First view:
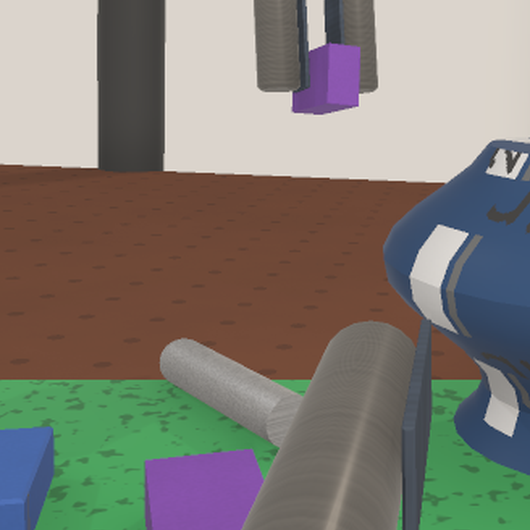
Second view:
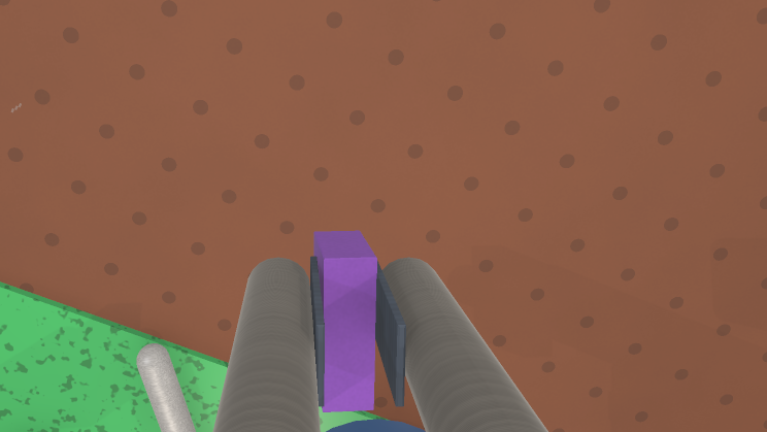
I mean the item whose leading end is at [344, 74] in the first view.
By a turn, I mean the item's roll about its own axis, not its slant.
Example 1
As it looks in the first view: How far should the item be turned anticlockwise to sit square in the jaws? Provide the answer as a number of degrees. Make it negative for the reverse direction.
4

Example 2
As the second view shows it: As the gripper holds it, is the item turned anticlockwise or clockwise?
anticlockwise

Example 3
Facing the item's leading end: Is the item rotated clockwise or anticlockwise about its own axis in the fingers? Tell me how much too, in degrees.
clockwise, 4°
